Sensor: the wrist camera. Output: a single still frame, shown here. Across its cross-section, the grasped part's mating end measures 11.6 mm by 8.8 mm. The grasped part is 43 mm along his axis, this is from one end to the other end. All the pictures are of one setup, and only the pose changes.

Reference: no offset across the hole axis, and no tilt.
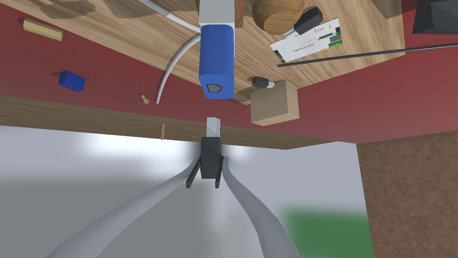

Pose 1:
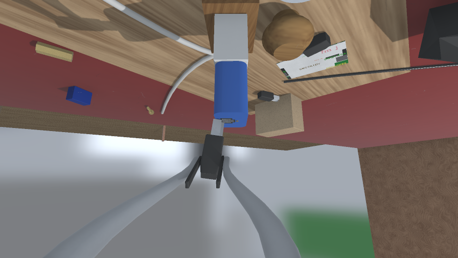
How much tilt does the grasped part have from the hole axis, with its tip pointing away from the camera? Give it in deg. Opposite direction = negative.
+17

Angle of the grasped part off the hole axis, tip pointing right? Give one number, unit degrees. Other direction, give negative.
+6
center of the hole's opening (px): (226, 120)

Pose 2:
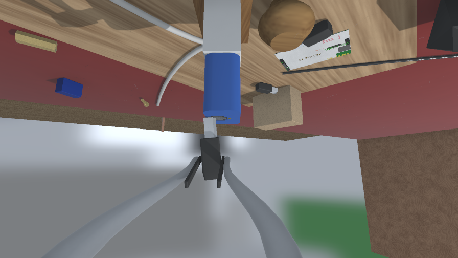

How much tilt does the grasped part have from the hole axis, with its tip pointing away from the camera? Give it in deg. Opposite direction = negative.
-1

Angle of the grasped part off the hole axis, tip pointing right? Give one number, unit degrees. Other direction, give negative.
-6
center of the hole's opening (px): (218, 118)

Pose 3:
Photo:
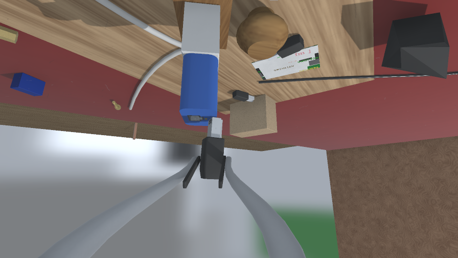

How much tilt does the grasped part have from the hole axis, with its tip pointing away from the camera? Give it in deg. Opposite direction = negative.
-2

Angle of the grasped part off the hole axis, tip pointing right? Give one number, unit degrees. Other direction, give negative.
+3
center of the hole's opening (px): (194, 118)

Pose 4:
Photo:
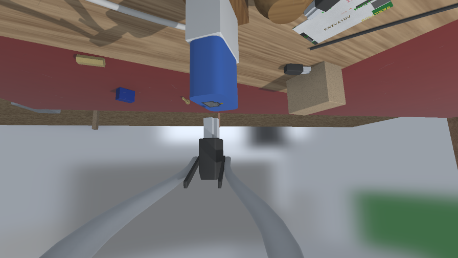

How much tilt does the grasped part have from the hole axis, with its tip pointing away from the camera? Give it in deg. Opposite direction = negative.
0

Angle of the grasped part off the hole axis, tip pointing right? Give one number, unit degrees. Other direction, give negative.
0
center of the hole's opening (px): (211, 104)

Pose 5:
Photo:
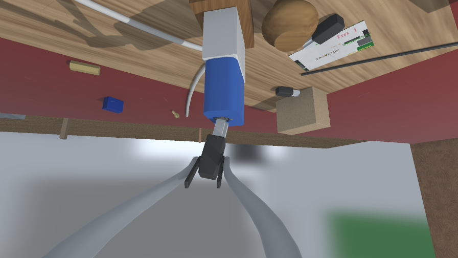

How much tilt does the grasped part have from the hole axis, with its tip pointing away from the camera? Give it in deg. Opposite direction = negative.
+14

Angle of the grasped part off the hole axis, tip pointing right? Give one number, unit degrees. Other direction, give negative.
+12
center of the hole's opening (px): (221, 119)

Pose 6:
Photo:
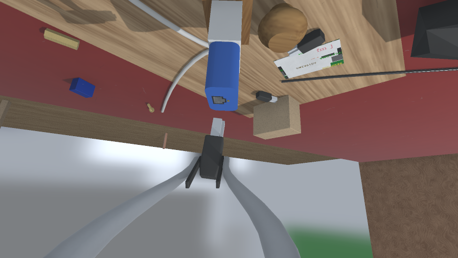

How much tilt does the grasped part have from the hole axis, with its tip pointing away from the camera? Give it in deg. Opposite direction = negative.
+5

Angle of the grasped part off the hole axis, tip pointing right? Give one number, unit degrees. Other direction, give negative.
+5

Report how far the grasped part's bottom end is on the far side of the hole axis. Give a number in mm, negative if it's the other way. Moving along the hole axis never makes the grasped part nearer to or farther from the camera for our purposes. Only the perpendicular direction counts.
-3
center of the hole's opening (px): (218, 100)

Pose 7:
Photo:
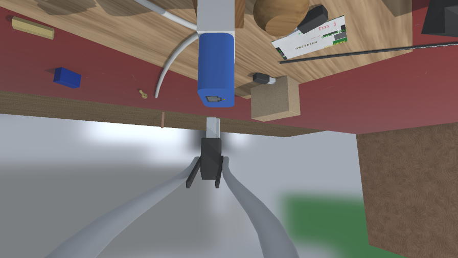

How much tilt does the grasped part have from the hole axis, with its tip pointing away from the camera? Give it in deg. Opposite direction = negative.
0

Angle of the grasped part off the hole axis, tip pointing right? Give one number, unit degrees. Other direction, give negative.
0
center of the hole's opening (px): (212, 99)
